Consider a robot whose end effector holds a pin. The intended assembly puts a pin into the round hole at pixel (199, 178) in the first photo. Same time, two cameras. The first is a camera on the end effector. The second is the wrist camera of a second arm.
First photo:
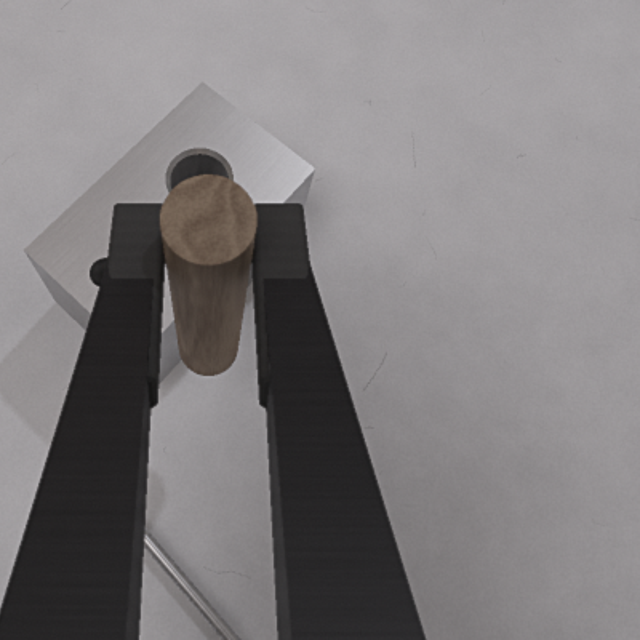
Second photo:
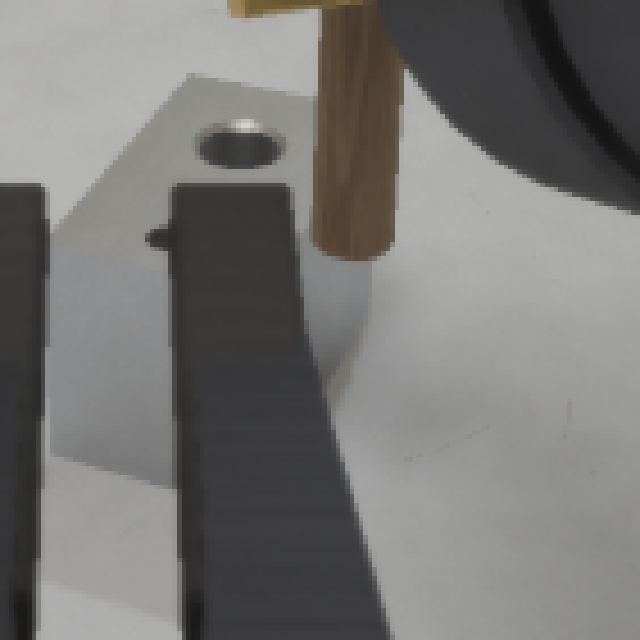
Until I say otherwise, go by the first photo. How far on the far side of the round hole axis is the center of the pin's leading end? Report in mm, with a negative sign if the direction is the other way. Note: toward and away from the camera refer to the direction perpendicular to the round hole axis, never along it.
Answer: -45

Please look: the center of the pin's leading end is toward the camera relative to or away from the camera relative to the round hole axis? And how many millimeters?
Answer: toward, 45 mm

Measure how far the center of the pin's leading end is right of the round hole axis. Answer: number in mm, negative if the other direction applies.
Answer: +2
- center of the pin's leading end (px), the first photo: [208, 345]
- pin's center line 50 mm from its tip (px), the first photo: [208, 276]
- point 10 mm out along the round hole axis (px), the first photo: [198, 161]
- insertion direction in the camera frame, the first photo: [0.00, 0.45, 0.89]
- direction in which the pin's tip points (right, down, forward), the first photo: [0.00, 0.45, 0.89]
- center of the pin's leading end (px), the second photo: [352, 237]
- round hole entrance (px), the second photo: [239, 144]
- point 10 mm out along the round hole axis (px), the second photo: [240, 97]
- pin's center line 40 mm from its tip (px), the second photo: [364, 16]
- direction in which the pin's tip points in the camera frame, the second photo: [0.02, 0.88, 0.47]
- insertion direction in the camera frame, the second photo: [0.02, 0.88, 0.47]
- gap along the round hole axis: 7 mm
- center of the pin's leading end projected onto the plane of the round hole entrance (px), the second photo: [350, 272]
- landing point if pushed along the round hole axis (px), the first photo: [208, 352]
